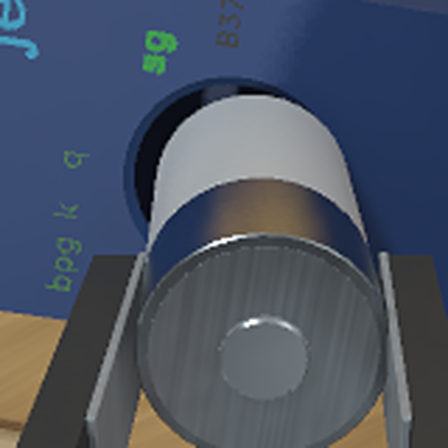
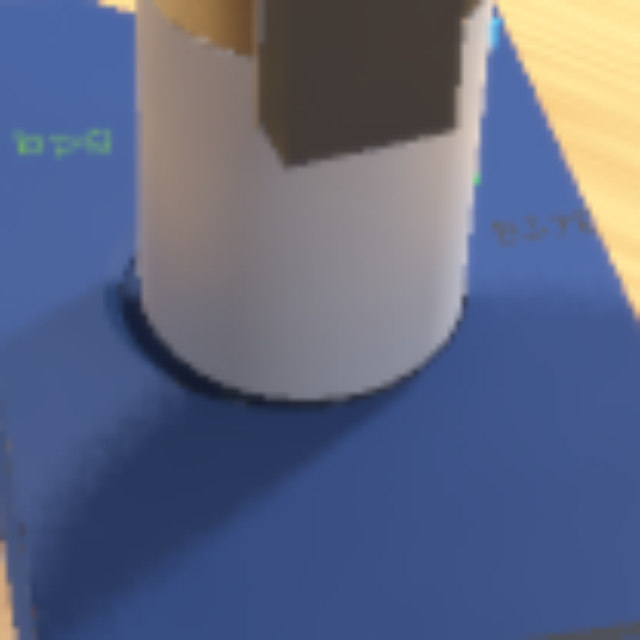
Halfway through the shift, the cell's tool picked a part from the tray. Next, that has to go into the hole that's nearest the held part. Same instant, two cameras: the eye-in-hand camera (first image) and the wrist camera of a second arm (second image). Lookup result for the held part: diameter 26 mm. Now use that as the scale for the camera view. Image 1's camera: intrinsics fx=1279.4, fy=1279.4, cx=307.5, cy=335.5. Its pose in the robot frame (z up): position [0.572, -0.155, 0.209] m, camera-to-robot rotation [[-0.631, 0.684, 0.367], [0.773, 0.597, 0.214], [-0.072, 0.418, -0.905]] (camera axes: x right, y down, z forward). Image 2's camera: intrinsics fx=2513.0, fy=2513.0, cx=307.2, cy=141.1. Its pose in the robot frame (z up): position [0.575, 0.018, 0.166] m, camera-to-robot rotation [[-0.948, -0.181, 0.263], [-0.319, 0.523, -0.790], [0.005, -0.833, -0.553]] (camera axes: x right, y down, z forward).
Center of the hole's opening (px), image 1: [231, 184]
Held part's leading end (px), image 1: [252, 188]
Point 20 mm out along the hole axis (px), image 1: [223, 236]
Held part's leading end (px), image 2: [301, 283]
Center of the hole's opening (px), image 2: [285, 283]
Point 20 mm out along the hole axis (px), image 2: [289, 87]
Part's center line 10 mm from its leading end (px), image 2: [305, 192]
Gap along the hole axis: 2 mm
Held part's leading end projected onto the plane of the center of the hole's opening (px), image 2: [301, 305]
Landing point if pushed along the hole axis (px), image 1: [253, 182]
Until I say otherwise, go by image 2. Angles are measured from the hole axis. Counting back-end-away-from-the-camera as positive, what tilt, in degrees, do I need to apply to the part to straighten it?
4 degrees
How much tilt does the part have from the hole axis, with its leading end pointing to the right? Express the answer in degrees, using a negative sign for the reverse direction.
-1
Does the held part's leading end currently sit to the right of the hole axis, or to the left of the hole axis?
Right
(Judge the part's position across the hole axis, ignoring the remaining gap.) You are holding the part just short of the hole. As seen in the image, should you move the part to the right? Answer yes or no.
No
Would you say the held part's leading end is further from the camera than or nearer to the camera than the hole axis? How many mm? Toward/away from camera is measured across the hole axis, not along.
Nearer, 3 mm
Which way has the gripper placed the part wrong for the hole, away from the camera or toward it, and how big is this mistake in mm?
Toward the camera, 3 mm.
